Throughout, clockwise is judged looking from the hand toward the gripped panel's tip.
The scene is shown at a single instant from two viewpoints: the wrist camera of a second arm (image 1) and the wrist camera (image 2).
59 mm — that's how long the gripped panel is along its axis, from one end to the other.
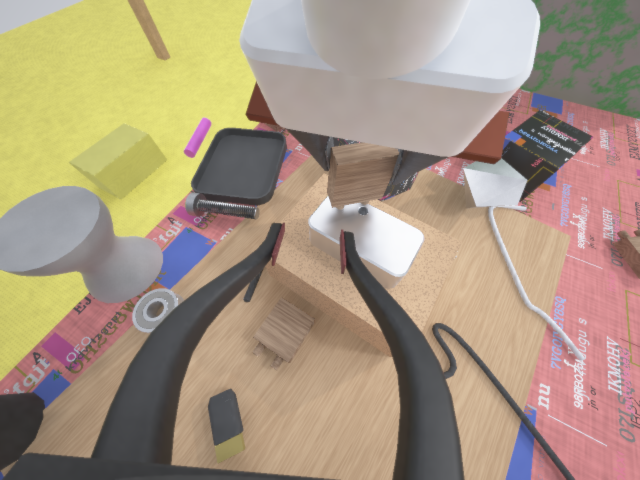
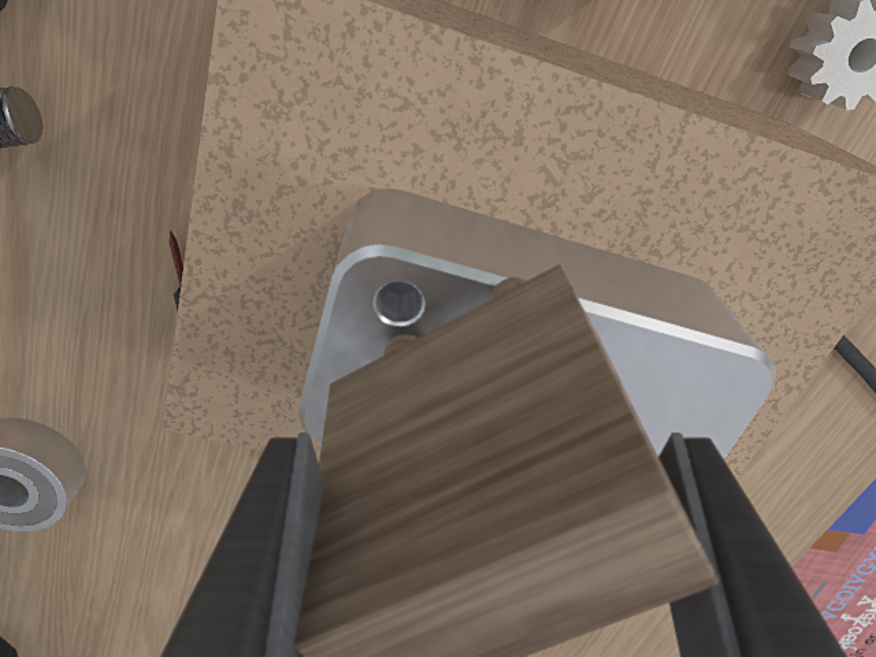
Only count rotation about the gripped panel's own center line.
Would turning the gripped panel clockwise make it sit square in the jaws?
Yes

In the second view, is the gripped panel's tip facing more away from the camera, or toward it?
Away

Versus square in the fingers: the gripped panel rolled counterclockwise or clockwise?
Counterclockwise
